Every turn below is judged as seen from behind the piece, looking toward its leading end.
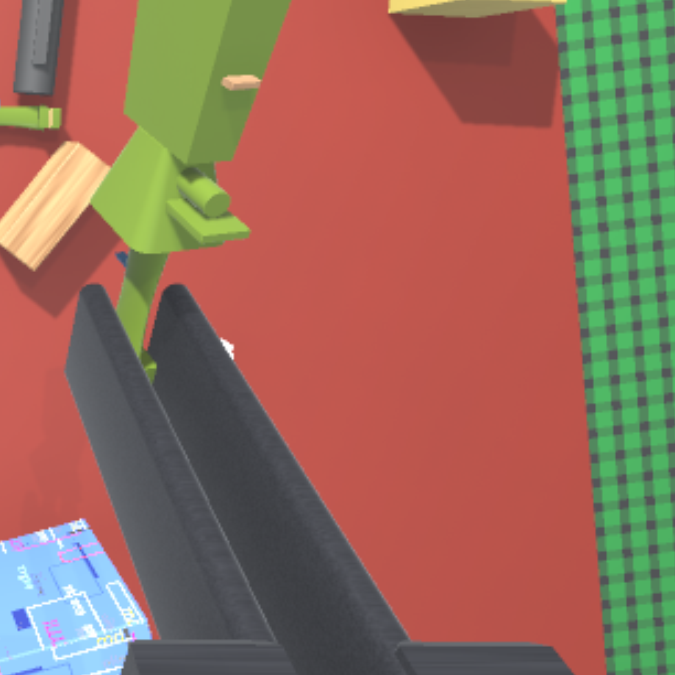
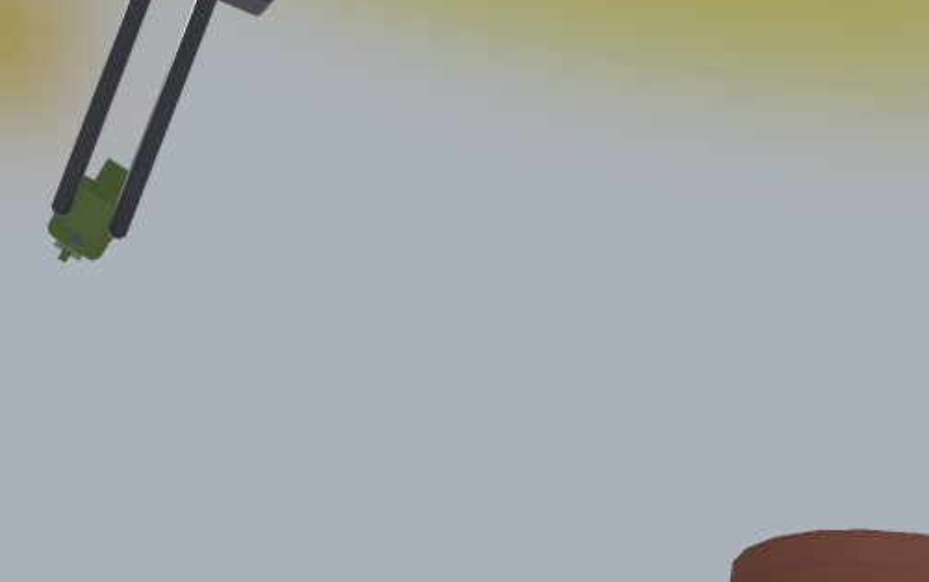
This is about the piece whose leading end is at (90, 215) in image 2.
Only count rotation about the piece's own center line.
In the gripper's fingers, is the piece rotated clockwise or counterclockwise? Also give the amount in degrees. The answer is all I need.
Counterclockwise, 11°
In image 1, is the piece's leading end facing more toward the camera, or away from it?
Away
